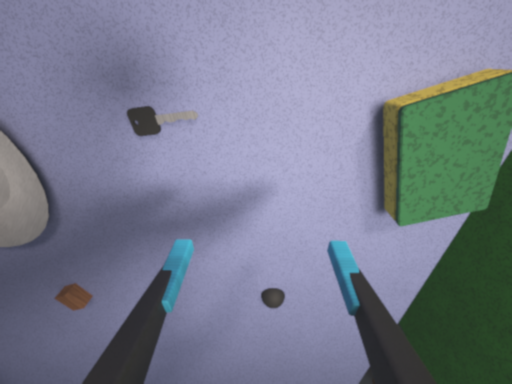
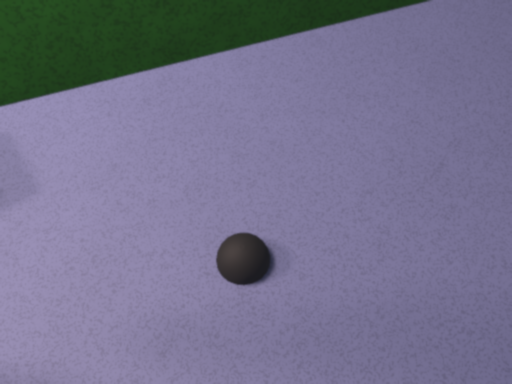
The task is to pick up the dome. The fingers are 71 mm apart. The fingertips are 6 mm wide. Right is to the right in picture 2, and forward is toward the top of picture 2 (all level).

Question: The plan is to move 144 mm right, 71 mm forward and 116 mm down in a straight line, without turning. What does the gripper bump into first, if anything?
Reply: The table
